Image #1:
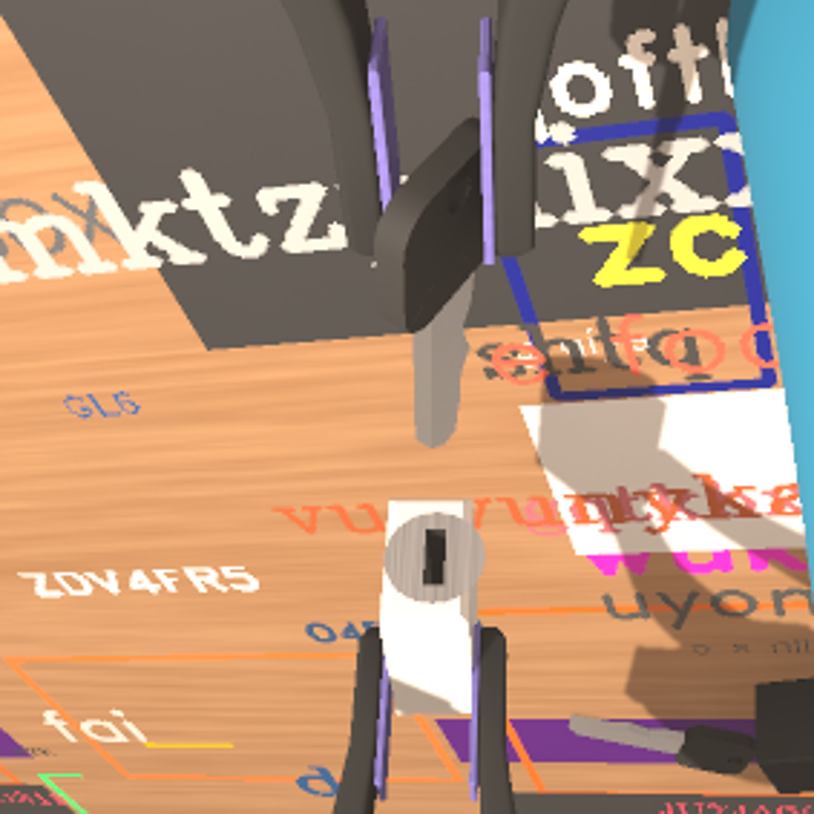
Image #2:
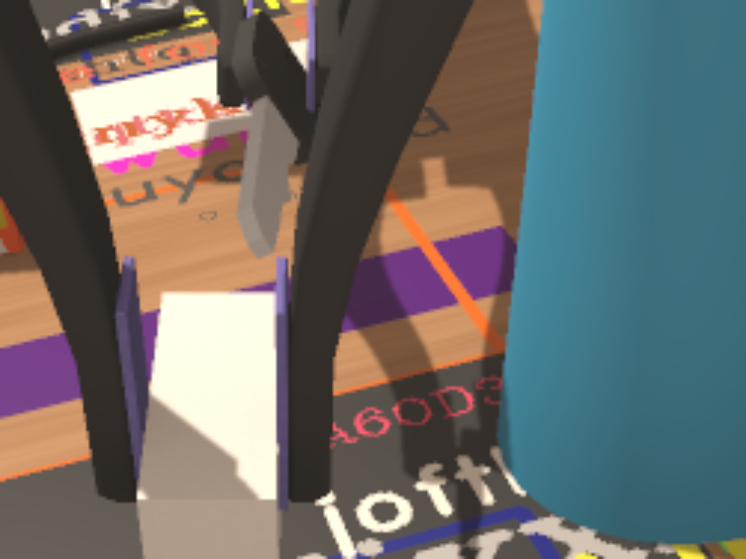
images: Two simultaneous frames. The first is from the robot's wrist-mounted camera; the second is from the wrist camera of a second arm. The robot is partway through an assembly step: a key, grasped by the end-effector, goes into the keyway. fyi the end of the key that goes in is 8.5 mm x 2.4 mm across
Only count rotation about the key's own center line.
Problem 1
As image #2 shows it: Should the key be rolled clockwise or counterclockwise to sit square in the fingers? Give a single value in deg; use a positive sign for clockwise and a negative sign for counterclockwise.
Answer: +32
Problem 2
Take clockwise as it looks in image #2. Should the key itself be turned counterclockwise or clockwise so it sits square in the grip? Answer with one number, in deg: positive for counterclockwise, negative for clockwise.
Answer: -32
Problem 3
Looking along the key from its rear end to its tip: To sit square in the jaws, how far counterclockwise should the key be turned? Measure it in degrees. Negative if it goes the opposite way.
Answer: +32
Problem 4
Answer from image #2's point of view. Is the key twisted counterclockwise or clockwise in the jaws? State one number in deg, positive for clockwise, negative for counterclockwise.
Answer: -32
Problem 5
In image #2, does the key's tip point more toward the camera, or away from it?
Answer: toward
